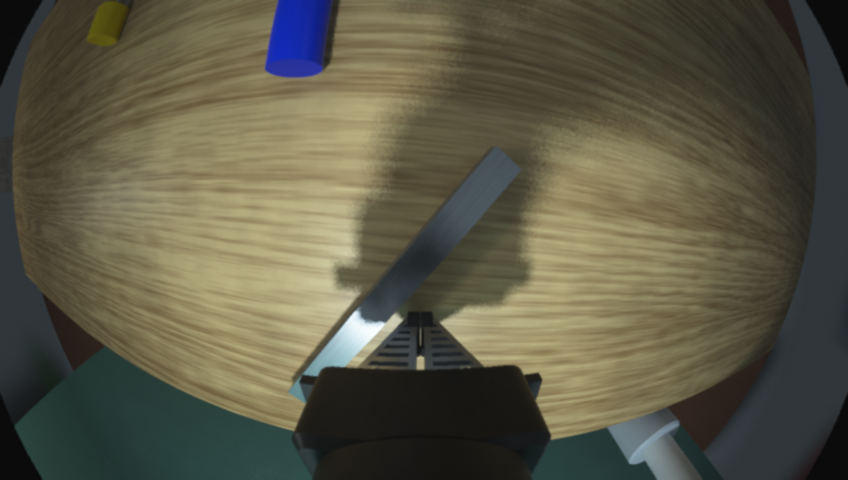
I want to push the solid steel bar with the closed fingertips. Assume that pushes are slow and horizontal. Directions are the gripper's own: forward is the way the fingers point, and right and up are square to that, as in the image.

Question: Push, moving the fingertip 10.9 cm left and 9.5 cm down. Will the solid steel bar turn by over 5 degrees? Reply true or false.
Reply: false

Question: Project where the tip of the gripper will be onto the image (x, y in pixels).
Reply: [291, 411]

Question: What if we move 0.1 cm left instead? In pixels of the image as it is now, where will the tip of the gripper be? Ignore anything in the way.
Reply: [417, 323]

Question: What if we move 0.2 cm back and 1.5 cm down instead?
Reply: [420, 345]

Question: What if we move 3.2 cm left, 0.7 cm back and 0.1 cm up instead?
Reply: [365, 327]
